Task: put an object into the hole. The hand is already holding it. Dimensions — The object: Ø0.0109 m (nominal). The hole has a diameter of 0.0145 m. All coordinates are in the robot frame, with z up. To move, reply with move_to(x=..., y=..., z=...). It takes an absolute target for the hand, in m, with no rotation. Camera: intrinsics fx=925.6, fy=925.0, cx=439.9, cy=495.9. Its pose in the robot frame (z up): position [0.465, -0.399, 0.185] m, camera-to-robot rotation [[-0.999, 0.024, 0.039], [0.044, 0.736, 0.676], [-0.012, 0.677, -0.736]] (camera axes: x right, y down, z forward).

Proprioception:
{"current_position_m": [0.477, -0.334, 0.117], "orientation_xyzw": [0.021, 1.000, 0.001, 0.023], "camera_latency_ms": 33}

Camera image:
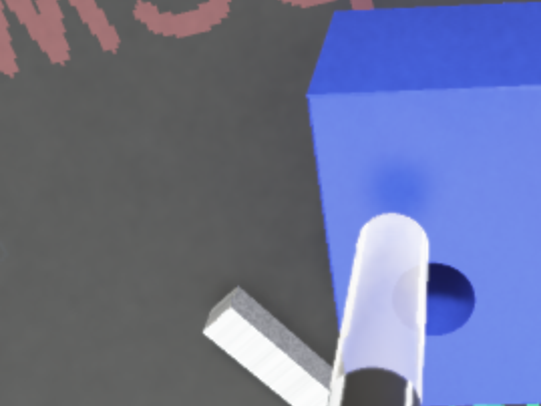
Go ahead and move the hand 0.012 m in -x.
move_to(x=0.465, y=-0.334, z=0.117)
